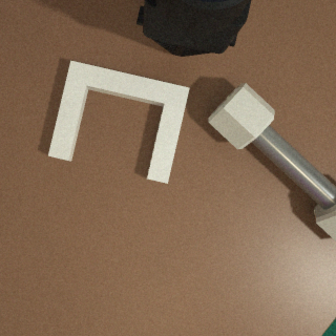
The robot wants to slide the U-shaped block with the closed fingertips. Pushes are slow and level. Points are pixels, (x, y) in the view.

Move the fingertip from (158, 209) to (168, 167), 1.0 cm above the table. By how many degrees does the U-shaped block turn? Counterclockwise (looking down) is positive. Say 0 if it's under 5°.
8
